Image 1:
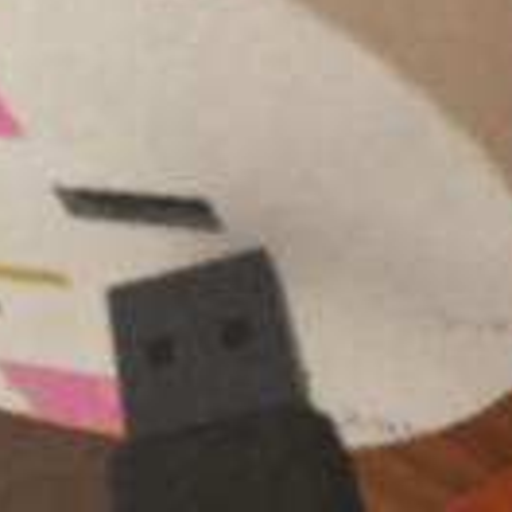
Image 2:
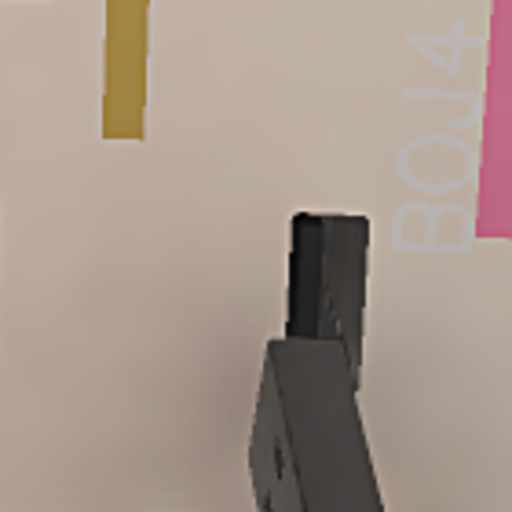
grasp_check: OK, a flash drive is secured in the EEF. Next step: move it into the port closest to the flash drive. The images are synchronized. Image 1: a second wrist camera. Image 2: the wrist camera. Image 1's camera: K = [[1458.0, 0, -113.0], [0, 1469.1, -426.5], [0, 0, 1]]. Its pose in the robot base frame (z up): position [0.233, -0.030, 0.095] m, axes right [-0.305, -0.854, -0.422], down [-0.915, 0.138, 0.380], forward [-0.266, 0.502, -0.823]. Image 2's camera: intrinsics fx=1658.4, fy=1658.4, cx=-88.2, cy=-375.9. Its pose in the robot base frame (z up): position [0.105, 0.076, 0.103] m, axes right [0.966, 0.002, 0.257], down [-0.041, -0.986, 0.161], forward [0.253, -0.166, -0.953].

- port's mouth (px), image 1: (136, 208)
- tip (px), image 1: (192, 282)
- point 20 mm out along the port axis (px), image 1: (80, 509)
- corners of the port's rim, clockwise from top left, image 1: (48, 185), (207, 198), (228, 233), (71, 218)
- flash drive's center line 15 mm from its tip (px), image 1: (236, 505)
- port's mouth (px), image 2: (325, 304)
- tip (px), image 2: (292, 397)
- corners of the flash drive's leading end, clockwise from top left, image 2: (266, 335), (341, 335), (316, 456), (246, 456)
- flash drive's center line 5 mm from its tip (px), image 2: (309, 474)
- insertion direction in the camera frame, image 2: [0.08, -0.16, 0.98]
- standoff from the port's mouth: 3.8 mm
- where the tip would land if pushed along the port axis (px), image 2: (284, 361)
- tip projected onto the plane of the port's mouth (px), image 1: (200, 230)

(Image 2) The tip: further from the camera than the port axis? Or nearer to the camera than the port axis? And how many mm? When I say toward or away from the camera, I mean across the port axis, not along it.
further, 3.3 mm

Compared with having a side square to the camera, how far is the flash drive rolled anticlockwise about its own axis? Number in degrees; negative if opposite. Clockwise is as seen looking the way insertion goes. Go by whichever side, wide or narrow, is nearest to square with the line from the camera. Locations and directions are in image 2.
-14

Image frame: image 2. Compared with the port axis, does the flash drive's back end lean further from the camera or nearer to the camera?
further
